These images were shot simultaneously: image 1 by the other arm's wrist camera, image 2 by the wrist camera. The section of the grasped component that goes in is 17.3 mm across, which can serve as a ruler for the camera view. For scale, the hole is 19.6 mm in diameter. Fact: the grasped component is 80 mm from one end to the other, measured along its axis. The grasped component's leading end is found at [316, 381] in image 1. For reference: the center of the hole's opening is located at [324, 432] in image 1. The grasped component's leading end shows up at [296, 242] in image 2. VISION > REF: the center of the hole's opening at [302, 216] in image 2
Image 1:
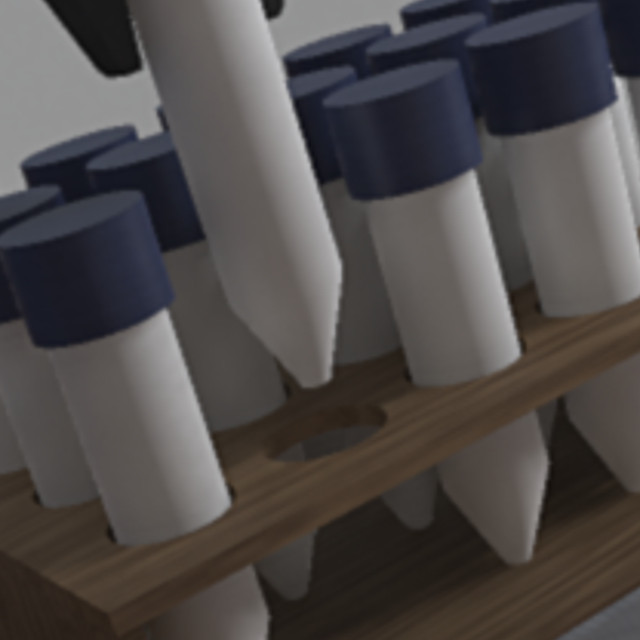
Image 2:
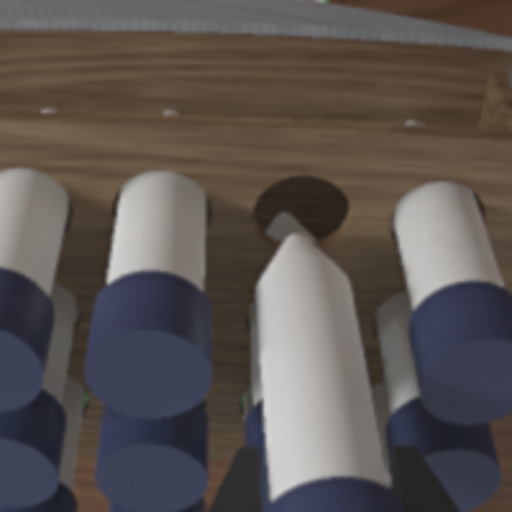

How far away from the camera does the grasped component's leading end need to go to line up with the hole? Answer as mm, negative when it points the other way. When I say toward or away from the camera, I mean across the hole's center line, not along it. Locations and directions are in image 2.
-0.4
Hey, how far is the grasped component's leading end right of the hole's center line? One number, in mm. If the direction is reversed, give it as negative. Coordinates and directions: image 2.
-1.6
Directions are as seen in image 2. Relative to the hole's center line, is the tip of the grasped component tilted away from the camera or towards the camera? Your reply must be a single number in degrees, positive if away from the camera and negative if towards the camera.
1.0
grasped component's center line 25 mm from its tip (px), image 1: [265, 225]
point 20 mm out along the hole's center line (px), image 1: [286, 309]
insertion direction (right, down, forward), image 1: [0.29, 0.89, 0.34]
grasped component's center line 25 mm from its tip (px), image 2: [308, 330]
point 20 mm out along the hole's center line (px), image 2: [308, 282]
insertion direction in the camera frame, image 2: [0.00, -0.67, 0.74]
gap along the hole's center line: 7.8 mm
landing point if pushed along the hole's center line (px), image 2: [294, 218]
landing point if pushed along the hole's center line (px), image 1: [330, 427]
